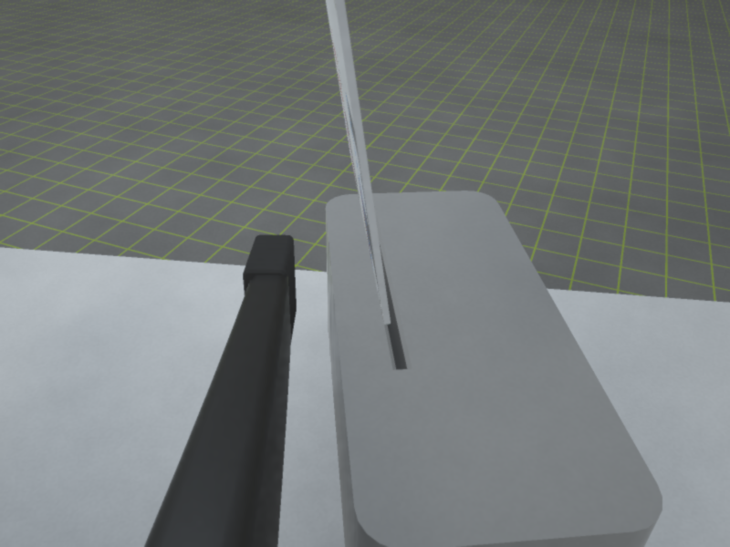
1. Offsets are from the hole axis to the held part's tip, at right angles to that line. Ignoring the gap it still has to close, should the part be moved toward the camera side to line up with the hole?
No
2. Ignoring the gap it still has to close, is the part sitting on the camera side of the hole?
Yes
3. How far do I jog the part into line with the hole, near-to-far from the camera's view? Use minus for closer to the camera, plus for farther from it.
+13.8 mm
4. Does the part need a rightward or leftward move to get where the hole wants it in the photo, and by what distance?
Rightward, 3.3 mm
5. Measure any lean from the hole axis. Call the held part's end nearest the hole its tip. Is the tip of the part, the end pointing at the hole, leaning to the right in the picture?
Yes
